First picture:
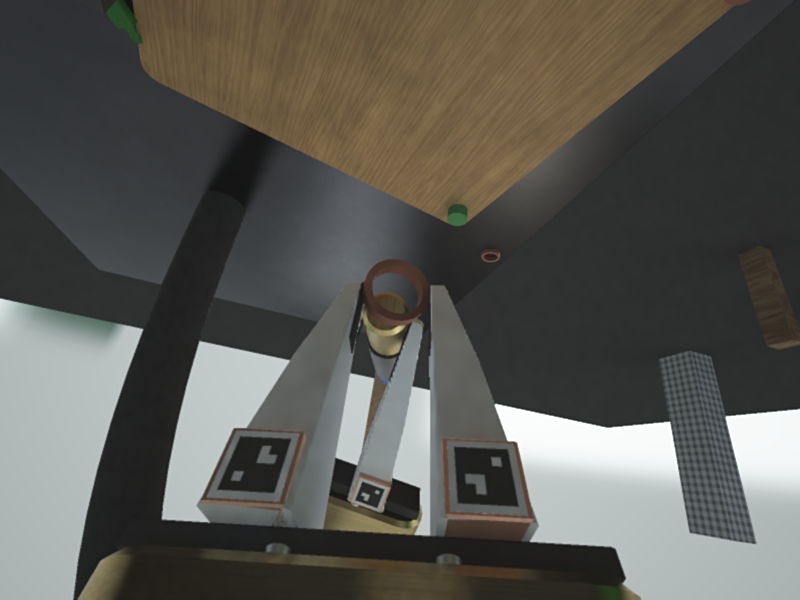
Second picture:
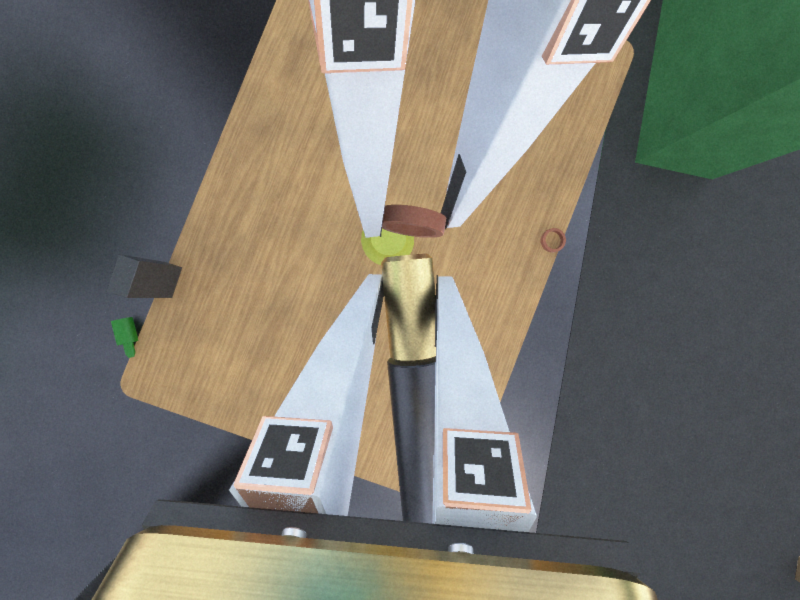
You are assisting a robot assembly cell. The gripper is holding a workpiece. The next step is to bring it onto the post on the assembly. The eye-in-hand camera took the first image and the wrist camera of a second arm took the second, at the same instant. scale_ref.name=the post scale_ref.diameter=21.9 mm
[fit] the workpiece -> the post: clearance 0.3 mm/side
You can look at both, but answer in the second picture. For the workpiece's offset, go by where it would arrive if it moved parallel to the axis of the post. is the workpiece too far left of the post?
no
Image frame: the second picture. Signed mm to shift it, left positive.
3 mm
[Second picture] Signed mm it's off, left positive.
-3 mm
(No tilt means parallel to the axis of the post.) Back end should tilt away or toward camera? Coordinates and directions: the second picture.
toward
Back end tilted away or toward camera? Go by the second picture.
away
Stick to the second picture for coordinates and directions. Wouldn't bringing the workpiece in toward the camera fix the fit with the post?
Yes
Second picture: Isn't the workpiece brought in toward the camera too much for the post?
No
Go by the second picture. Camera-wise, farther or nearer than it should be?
Farther
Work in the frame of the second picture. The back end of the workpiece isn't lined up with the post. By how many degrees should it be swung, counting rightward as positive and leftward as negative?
-13.8°
